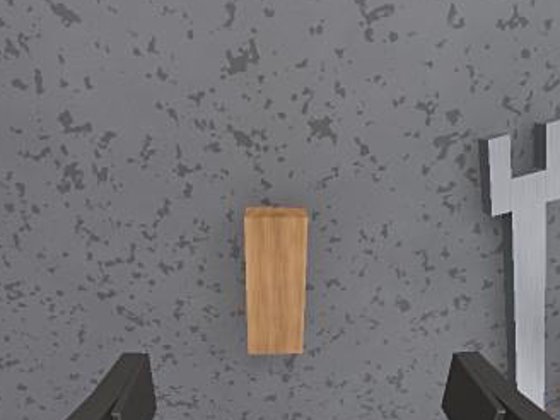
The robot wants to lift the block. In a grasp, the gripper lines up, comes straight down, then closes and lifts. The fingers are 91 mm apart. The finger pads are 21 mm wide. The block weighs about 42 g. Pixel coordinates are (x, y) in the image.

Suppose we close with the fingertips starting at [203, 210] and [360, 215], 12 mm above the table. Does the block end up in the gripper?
Yes
